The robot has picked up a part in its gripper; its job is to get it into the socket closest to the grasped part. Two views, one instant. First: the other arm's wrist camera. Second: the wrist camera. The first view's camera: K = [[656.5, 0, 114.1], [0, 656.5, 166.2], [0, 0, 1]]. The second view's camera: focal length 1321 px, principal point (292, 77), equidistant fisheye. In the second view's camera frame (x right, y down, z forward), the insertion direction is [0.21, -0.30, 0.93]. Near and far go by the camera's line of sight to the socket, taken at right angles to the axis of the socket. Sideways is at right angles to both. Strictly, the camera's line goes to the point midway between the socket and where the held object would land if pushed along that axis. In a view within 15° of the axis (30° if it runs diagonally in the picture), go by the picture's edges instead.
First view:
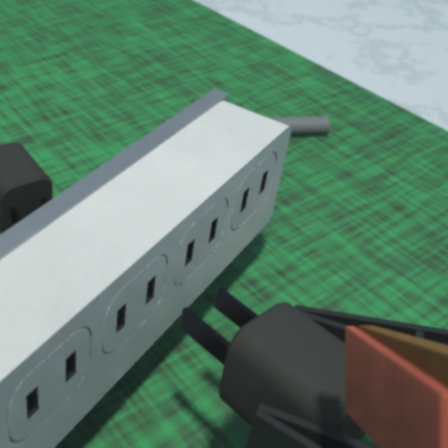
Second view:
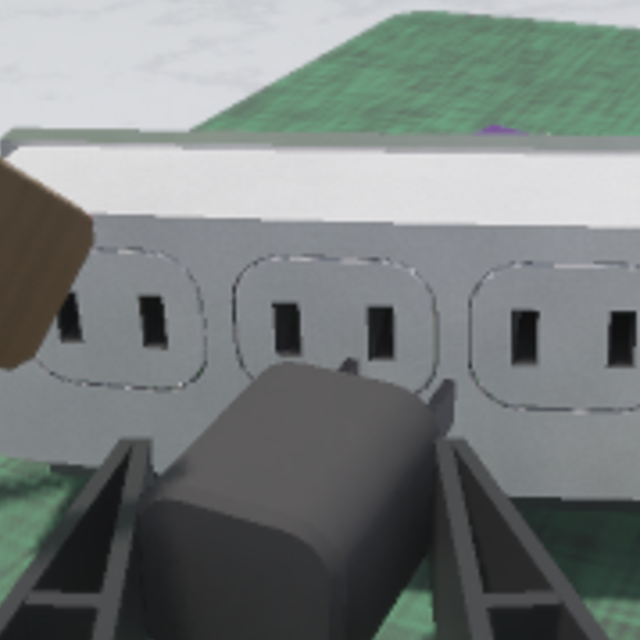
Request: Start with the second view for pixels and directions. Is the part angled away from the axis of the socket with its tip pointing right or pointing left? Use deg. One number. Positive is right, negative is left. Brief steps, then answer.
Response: Tip at (401, 389)
30 mm back along its center line: (301, 520)
If it were straight, that would be at (360, 534)
The difference has a component of 60.7 px left
At about 9.54 px/mm, that's 60.7 / 9.54 = 6.4 mm
Its tail end leans asin(6.4 / 30) = 12° that way, so its tip points right
Answer: +12

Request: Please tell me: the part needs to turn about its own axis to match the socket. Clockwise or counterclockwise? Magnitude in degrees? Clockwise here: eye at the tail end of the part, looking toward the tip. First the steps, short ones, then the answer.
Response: Across its tip, its midline runs from (348, 377) to (455, 401)
Matched to the socket, that would run from (348, 380) to (455, 397)
So it's rolled about 4° clockwise
Answer: Counterclockwise, 4°
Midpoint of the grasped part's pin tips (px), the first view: (199, 306)
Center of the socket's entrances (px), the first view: (136, 303)
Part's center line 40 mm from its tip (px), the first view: (329, 411)
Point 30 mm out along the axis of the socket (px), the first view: (238, 365)
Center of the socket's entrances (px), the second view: (334, 331)
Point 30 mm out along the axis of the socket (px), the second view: (285, 456)
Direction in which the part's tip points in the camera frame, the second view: [0.42, -0.27, 0.87]
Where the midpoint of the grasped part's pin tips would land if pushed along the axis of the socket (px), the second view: (414, 341)
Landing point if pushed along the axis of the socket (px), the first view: (160, 283)
